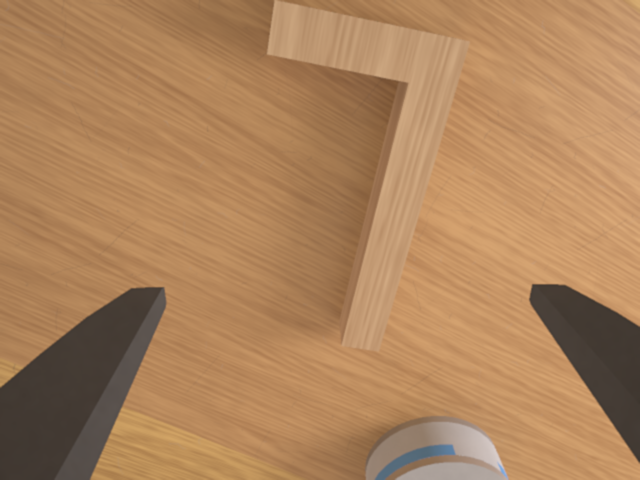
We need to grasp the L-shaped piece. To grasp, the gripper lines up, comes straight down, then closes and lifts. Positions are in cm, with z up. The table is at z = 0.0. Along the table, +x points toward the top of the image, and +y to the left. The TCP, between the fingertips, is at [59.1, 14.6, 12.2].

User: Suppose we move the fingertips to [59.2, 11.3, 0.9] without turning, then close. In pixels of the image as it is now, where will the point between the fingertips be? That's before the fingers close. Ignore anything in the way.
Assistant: [403, 164]

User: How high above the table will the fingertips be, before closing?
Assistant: 0.9 cm

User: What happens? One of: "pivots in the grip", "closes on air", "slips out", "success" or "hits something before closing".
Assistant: success
